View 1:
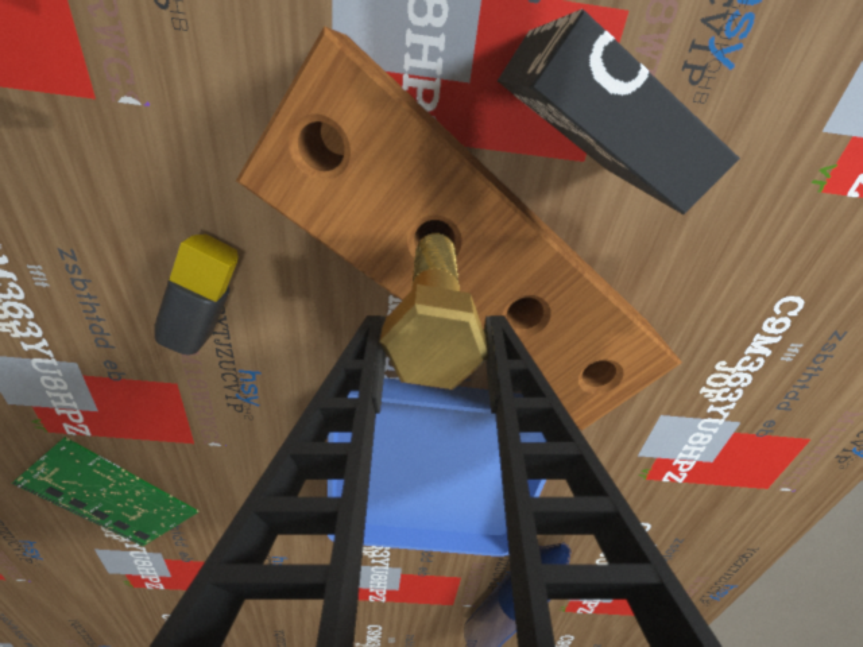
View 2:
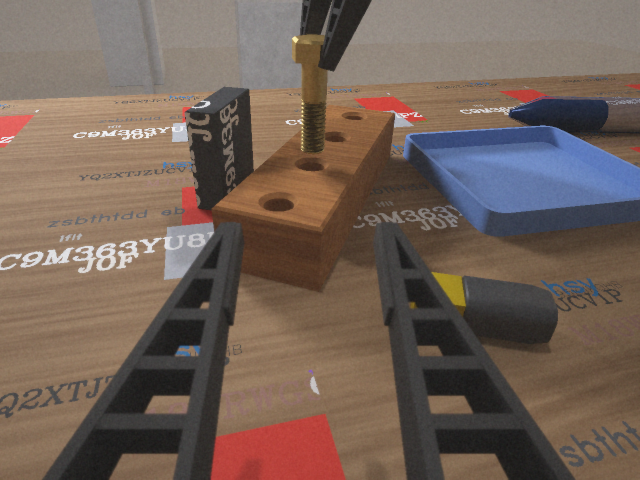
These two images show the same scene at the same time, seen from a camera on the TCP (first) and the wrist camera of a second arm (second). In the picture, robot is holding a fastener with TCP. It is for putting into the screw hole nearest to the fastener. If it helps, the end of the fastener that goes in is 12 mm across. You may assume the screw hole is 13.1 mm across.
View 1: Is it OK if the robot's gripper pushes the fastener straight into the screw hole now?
Yes. It's lined up and straight, so slide it straight in.
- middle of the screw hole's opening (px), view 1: (434, 242)
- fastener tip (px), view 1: (435, 252)
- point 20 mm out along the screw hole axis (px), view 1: (434, 268)
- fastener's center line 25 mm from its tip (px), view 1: (435, 291)
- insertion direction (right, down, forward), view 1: [0.00, -0.53, 0.85]
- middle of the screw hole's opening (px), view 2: (311, 164)
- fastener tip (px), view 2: (312, 149)
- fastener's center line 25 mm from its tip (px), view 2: (313, 98)
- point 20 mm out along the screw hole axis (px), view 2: (312, 125)
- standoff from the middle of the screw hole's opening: 7.3 mm
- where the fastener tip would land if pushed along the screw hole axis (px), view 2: (312, 163)
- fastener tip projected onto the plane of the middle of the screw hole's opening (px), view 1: (435, 243)
